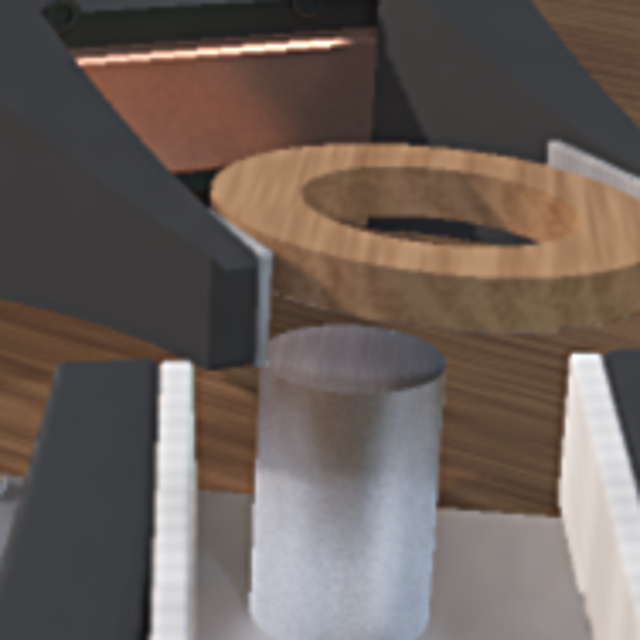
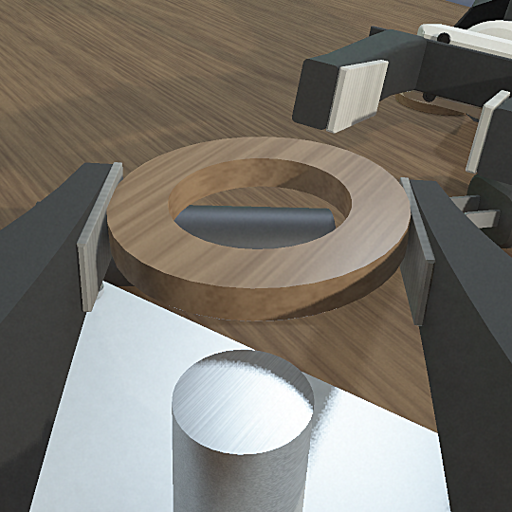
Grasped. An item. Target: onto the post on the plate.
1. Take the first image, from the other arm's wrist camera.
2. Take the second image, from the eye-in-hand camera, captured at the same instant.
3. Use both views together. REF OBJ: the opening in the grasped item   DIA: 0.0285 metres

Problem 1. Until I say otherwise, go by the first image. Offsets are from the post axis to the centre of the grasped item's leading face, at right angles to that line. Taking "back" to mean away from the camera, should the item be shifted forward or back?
back
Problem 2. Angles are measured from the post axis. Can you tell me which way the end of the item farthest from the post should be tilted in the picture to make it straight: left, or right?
Left
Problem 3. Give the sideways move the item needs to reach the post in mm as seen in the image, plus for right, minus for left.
-8.0 mm
